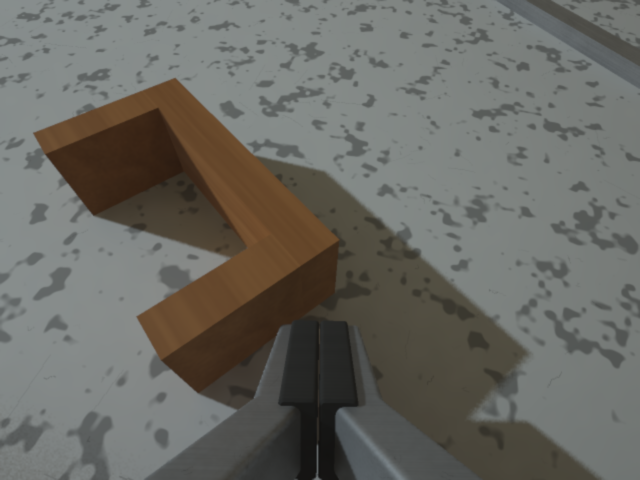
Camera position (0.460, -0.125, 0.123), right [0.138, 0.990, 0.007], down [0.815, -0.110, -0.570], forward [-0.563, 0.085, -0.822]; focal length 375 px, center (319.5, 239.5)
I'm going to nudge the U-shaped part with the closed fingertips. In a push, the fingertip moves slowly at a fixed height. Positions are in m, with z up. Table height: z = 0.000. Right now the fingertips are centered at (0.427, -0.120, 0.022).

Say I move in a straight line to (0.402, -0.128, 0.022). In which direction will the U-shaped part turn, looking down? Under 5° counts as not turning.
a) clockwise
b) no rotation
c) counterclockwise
b

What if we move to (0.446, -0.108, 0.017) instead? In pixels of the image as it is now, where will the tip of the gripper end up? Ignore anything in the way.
(372, 422)

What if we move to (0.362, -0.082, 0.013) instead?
(391, 183)
